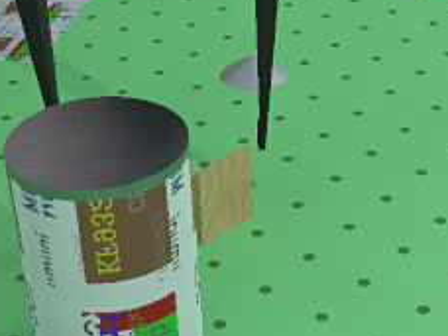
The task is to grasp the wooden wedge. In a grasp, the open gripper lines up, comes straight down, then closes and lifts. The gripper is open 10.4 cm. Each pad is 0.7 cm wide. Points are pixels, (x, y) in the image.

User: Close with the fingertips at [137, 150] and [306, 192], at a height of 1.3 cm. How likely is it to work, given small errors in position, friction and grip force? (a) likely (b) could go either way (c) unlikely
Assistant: c
